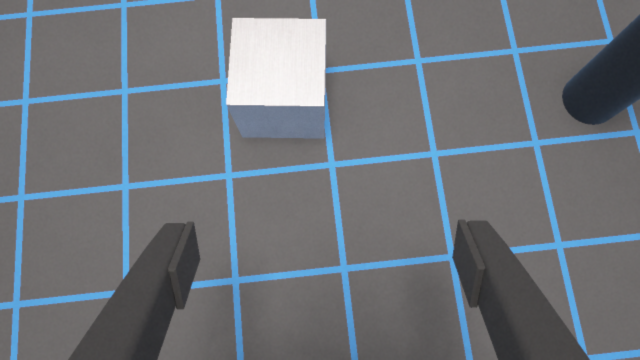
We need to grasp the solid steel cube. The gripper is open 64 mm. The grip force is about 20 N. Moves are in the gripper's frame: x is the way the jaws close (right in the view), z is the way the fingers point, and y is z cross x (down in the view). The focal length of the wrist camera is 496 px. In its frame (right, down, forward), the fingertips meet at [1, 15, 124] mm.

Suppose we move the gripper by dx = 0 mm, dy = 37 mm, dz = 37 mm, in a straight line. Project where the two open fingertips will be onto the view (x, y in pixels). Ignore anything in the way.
[234, 259] and [417, 258]

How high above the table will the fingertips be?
26 mm

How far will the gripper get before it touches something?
All the way
